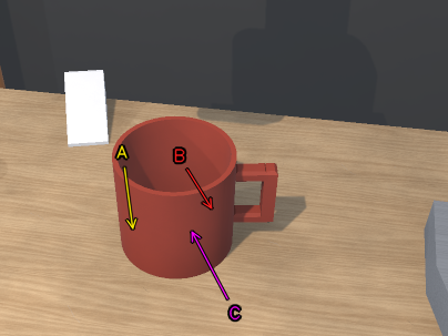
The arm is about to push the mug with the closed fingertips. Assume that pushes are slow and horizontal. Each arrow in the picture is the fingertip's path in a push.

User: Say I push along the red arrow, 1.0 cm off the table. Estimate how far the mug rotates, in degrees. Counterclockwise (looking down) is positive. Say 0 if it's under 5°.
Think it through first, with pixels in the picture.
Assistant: The push goes from [187, 169] to [211, 208].
In the picture, it goes mostly down.
The center of mass is at [184, 204]. Projected to the push's height, it's at [184, 227].
The push's line passes right of the center of mass.
Pushing down, right of the center of mass, turns it clockwise.
Answer: -19
